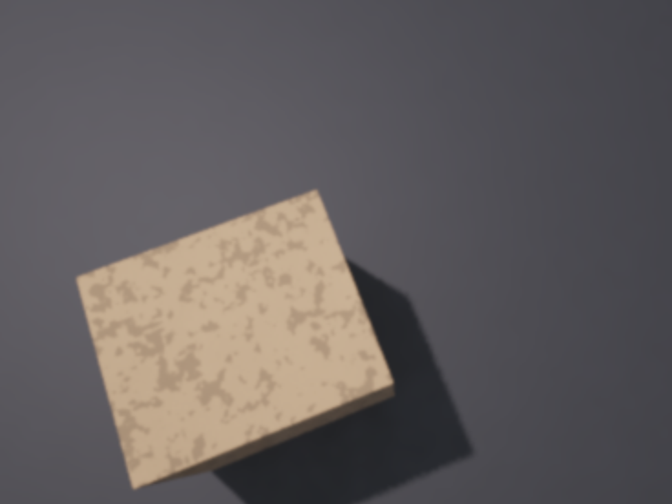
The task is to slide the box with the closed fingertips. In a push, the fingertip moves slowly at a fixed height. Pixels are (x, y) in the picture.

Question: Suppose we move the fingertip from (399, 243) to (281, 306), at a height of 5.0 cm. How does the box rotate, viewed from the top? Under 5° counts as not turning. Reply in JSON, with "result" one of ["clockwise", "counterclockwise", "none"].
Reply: {"result": "none"}
